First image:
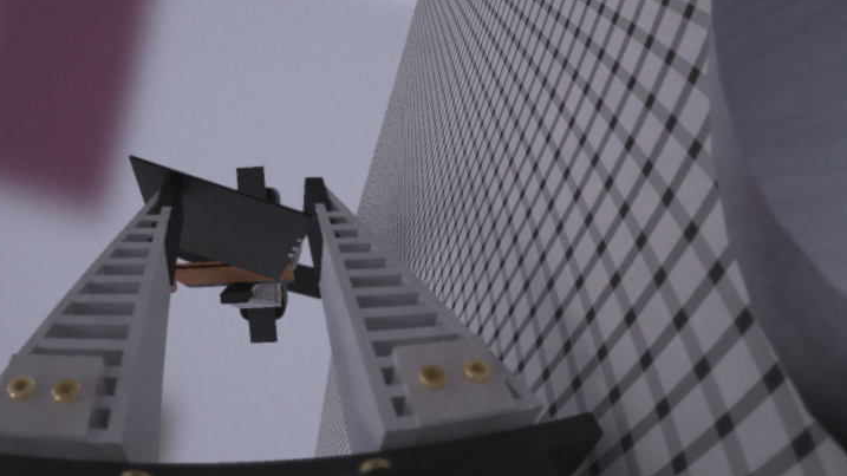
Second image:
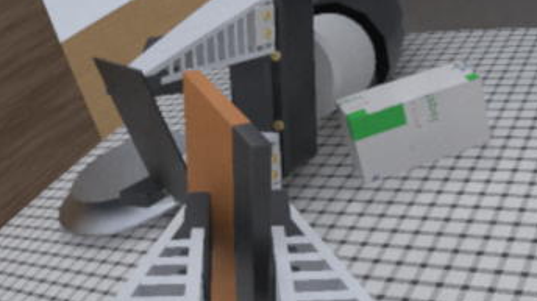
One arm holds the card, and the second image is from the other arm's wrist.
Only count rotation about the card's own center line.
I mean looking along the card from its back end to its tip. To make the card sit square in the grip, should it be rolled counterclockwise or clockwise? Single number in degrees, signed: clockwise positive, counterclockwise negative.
-19
